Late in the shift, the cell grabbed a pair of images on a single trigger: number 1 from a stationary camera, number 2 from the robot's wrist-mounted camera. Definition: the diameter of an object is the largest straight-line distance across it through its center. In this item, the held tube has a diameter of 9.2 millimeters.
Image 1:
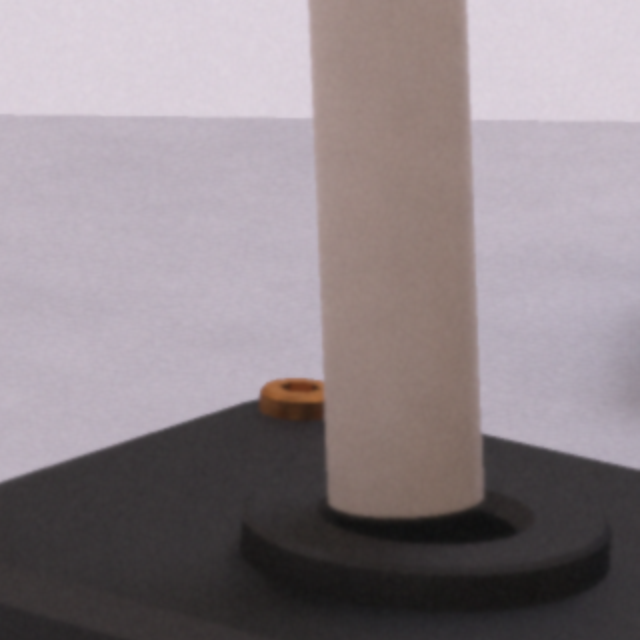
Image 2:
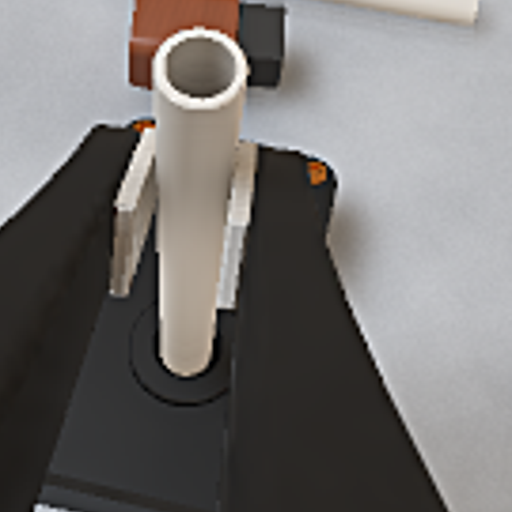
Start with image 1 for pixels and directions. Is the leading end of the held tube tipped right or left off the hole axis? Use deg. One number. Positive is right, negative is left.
5
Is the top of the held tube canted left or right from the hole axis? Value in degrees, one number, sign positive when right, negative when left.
-5
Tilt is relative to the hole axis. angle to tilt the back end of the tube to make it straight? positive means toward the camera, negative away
+3°
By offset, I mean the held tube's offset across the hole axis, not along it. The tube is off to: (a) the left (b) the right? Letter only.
a
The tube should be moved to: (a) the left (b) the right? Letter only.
b
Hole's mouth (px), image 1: (425, 512)
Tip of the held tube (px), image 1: (405, 498)
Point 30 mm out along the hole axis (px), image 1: (451, 19)
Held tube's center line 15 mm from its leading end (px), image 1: (396, 253)
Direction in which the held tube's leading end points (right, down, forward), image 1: [0.08, 0.97, 0.22]
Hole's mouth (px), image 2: (187, 345)
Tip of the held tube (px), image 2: (186, 351)
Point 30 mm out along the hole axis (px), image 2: (194, 277)
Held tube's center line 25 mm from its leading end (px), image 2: (188, 309)
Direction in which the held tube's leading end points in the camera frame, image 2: [-0.10, 0.41, 0.91]
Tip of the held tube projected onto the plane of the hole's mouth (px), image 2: (186, 352)
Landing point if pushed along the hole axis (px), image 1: (405, 507)
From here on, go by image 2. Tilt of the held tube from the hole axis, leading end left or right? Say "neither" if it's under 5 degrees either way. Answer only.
neither
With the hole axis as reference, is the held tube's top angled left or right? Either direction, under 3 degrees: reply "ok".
ok
